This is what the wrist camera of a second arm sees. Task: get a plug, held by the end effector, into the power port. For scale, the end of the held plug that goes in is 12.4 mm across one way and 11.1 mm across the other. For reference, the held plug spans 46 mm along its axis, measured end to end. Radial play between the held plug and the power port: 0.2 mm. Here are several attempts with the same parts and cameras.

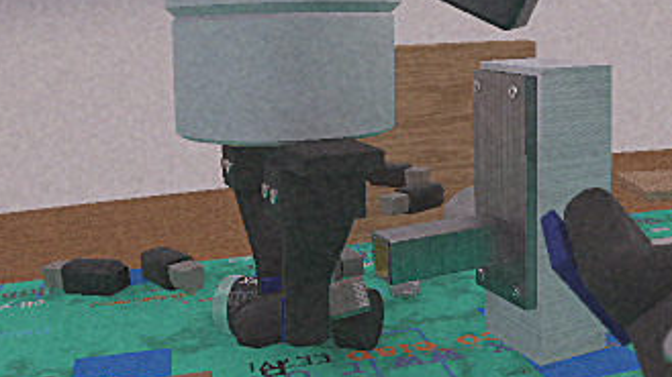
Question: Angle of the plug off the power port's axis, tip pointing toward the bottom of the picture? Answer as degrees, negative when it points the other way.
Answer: -5
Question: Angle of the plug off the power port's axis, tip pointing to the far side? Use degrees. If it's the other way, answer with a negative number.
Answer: -17
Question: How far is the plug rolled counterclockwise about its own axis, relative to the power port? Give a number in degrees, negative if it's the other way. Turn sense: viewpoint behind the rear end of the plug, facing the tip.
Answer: 21
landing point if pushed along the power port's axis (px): [385, 288]
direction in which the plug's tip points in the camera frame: [0.95, -0.26, 0.15]

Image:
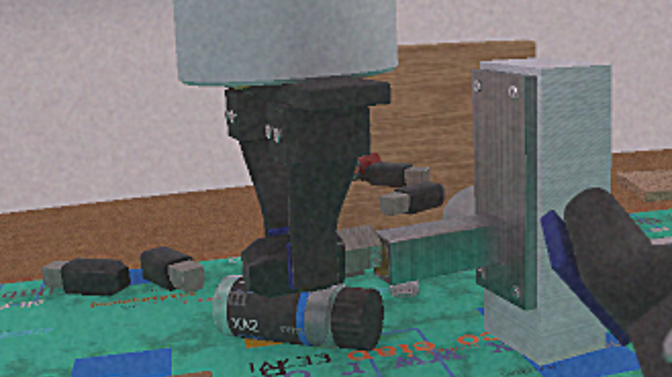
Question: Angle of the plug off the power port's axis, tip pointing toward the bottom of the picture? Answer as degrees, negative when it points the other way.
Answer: 0
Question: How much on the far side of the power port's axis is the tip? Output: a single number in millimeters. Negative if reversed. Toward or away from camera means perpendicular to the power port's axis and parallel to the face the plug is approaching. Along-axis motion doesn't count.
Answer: 2.0
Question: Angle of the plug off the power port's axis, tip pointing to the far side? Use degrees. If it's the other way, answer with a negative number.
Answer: -2
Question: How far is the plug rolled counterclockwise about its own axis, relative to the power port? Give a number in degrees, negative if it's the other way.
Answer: -14
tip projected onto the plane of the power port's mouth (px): [376, 247]
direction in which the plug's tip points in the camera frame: [0.90, -0.17, 0.40]

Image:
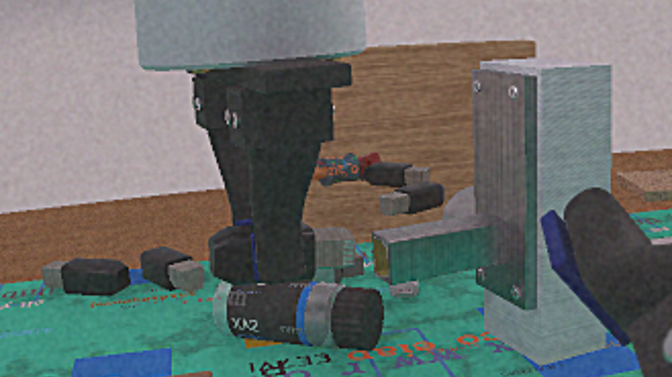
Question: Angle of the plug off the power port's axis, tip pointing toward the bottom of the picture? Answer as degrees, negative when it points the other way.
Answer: 6
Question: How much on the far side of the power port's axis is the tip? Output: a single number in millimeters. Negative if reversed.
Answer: -5.0
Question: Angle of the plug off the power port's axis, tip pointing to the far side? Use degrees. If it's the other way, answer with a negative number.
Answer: -1
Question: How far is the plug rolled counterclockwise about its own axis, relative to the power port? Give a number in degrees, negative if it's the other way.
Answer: 2
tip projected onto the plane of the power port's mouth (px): [383, 242]
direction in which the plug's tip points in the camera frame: [0.92, -0.06, 0.40]

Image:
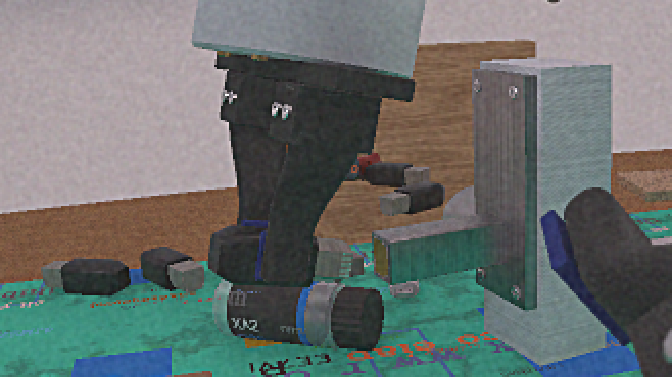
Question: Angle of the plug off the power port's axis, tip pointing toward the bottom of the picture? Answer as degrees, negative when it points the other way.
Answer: 12
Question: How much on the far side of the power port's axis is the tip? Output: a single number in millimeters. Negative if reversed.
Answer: -0.8
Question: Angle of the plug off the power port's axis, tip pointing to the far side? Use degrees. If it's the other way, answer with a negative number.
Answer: 8
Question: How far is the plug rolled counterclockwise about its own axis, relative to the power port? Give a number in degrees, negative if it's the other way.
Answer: 0
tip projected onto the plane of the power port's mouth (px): [381, 254]
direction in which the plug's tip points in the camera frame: [0.84, 0.06, 0.54]

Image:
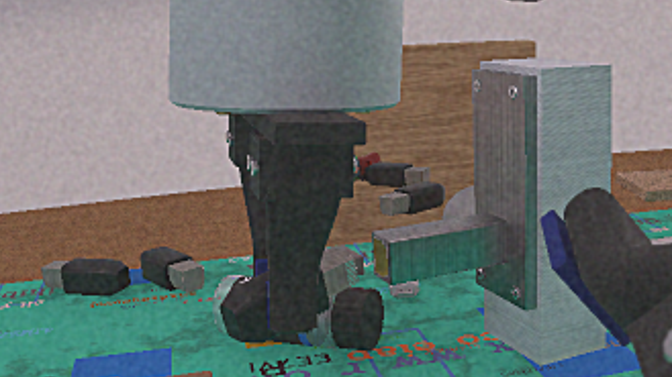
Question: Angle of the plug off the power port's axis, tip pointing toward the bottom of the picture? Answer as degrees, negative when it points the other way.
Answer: -13
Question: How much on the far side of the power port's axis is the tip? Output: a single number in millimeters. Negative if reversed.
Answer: -1.8
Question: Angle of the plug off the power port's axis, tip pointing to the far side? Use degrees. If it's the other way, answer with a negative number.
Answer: 11
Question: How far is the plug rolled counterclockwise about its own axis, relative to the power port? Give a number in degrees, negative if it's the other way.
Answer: 0
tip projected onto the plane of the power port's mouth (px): [383, 260]
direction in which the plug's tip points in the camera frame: [0.73, -0.37, 0.58]

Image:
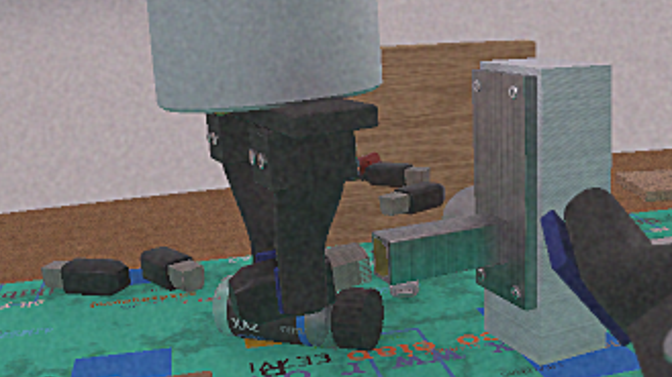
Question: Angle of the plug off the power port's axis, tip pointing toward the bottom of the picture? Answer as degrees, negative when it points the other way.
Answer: -5
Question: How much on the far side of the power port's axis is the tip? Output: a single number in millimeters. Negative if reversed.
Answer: -2.4
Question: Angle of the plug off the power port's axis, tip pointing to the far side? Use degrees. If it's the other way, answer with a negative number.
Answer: -2
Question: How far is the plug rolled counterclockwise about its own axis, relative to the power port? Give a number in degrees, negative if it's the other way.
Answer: -4
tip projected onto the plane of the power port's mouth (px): [383, 260]
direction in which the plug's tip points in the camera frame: [0.89, -0.25, 0.38]

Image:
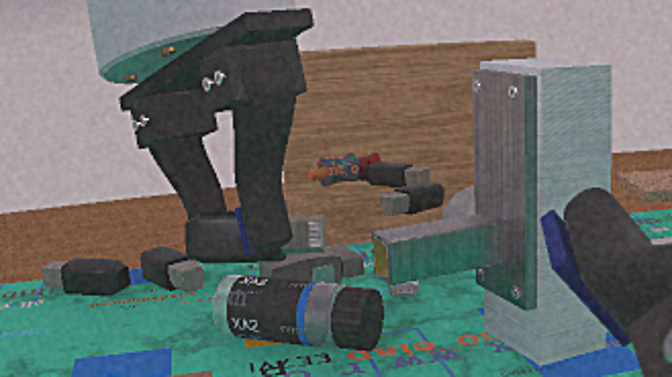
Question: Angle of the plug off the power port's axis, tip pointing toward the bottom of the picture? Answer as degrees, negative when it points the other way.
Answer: 8
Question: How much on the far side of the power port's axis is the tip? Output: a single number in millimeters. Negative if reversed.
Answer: -2.6
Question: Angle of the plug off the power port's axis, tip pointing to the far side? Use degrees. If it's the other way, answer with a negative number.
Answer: -26
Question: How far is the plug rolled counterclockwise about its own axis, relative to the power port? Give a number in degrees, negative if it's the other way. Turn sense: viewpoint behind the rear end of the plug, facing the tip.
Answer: 15
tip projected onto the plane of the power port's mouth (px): [378, 224]
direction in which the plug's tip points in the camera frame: [1.00, -0.03, -0.01]

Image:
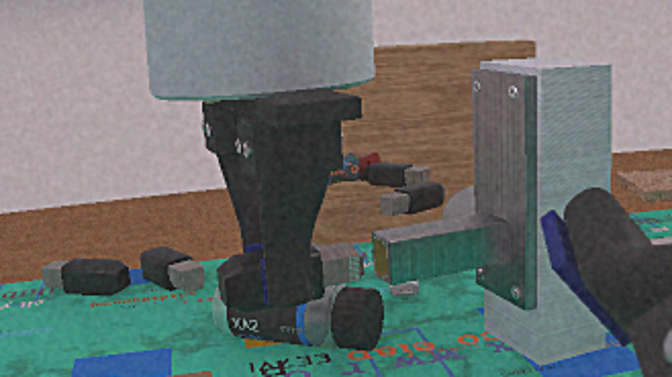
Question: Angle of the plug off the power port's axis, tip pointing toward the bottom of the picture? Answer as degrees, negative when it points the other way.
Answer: 0
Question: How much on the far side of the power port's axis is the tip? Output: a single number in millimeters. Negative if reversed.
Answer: 0.0
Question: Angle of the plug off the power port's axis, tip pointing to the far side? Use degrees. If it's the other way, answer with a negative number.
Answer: 0
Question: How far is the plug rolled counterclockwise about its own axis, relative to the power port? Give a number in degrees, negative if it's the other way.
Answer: 0
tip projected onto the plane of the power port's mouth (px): [380, 258]
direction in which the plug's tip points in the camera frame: [0.89, -0.16, 0.42]
